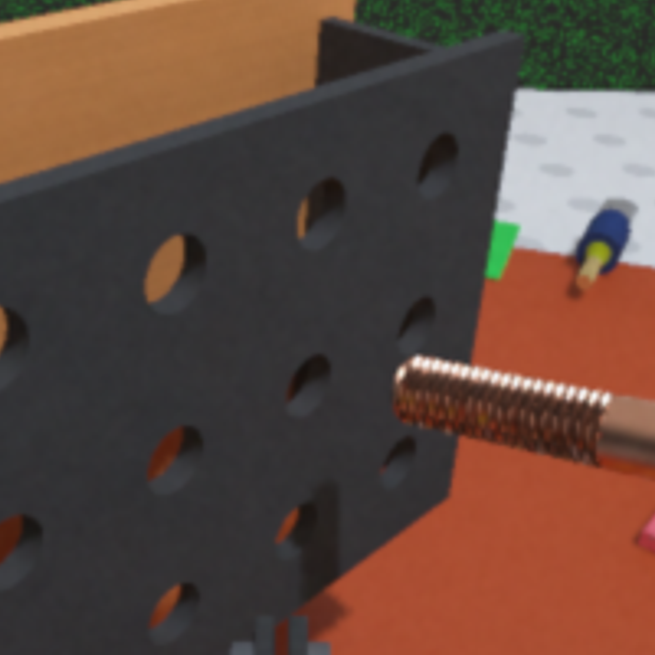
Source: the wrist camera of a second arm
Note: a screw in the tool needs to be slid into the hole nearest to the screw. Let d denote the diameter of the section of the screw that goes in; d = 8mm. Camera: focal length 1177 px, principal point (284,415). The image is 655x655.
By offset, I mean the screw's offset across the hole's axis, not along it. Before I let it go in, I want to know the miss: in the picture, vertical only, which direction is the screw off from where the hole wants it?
Up

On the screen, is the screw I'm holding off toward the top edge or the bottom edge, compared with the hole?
top

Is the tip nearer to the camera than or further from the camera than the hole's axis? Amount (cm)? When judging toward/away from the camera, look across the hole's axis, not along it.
Nearer, 0.12 cm

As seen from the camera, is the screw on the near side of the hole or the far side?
near

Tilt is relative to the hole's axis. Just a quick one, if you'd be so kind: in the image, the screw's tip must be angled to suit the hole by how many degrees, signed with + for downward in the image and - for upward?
-11.1°

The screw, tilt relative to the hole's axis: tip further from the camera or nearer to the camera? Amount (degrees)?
Further, 6.5 deg

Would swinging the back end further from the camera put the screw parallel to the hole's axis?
Yes
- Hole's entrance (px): (308,386)
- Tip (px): (410,389)
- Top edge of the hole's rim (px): (323,355)
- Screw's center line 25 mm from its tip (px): (613,432)
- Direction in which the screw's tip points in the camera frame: [-0.76, -0.19, 0.62]
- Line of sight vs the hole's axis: 58.3 deg
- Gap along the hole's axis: 1.33 cm
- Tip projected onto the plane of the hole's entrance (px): (321,347)
